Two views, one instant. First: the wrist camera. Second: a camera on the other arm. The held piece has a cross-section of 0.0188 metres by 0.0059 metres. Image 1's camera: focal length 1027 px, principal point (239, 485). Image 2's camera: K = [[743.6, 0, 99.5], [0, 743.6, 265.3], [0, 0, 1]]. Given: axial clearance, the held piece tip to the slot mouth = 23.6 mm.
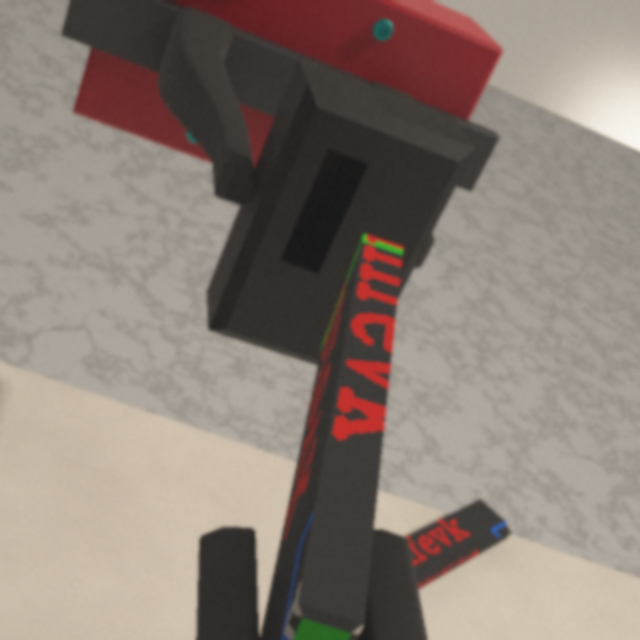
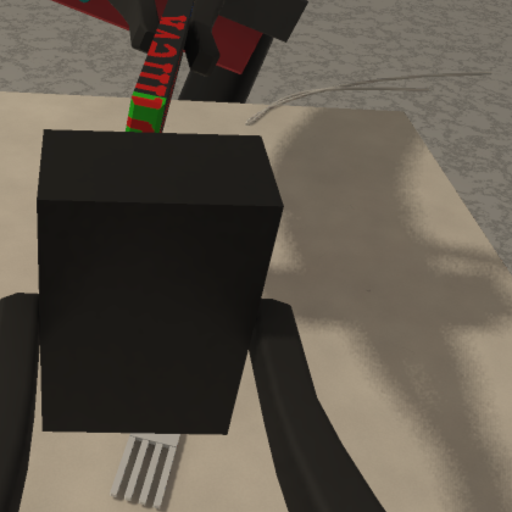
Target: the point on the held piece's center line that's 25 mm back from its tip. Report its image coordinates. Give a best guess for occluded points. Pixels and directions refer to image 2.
(154, 97)
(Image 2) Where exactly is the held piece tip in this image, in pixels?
(137, 151)
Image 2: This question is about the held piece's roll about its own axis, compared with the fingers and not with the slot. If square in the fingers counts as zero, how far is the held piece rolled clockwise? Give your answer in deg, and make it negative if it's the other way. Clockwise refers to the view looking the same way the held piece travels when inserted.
14
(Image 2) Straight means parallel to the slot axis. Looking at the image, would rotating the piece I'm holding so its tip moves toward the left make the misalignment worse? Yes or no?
Yes
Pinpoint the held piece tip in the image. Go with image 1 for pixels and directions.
(361, 295)
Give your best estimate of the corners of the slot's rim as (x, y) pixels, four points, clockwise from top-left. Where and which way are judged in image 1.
(328, 148), (368, 163), (318, 274), (279, 261)
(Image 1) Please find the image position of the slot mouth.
(323, 213)
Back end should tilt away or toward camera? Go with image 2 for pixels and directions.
toward
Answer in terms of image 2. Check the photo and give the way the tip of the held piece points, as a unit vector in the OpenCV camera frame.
[-0.18, 0.57, -0.80]
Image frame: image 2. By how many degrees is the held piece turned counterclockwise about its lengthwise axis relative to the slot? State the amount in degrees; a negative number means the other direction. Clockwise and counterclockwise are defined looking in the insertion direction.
6
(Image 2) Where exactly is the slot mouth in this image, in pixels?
(172, 225)
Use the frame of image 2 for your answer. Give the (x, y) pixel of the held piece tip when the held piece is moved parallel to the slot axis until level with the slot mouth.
(144, 234)
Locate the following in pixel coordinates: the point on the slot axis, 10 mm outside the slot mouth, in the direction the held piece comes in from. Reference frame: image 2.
(167, 187)
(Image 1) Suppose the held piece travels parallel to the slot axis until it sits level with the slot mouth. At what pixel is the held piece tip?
(341, 232)
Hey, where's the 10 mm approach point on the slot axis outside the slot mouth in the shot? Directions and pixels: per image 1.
(330, 237)
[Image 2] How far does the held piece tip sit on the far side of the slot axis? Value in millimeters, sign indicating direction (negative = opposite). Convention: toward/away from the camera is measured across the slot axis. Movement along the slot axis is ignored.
1.2
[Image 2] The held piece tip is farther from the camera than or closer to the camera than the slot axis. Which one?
Farther
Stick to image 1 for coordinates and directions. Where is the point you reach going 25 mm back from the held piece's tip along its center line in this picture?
(346, 384)
